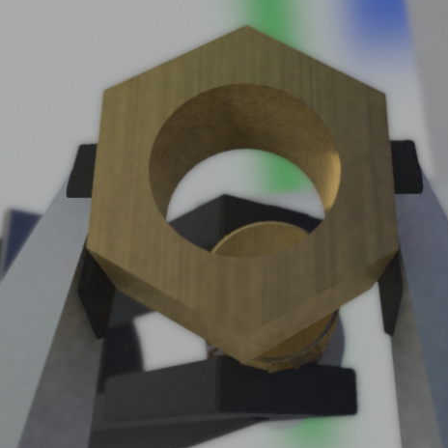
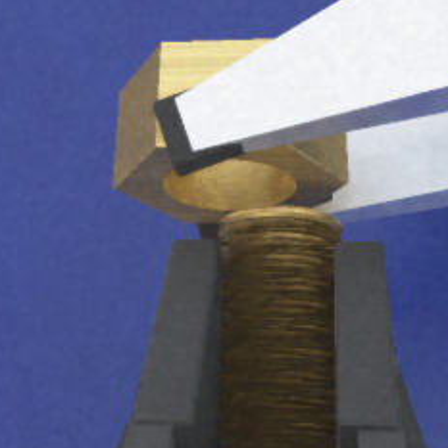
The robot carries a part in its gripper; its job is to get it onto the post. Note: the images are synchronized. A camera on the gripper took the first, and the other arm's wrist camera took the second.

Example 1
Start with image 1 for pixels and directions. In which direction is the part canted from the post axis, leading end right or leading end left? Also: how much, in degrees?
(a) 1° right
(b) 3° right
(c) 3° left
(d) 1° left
c

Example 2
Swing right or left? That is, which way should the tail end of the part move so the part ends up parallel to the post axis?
Left

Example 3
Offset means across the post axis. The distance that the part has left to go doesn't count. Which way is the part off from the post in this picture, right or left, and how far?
Left, 2 mm

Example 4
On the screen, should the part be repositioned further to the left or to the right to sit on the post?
It should be repositioned further to the right.

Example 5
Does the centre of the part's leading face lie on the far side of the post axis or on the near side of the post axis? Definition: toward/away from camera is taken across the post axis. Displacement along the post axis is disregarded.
Far side

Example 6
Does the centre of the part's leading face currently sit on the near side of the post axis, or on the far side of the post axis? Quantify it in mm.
Far side, 8 mm
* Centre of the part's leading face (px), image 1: [246, 220]
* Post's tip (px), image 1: [270, 288]
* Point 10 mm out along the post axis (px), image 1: [268, 269]
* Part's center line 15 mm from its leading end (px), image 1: [245, 173]
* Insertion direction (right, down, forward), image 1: [0.01, 0.36, 0.93]
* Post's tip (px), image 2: [281, 224]
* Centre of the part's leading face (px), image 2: [229, 186]
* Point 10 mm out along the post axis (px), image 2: [281, 162]
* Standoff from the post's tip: 5 mm
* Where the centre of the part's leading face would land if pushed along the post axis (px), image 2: [228, 217]
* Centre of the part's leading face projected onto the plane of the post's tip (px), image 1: [248, 231]

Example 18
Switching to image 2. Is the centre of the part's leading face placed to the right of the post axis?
No

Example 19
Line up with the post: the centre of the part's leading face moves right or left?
Right
